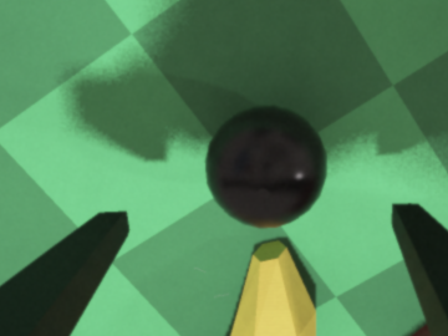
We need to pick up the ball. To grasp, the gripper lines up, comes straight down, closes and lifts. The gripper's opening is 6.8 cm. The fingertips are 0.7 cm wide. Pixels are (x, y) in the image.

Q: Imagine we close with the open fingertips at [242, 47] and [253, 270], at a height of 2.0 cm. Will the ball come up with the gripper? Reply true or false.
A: true
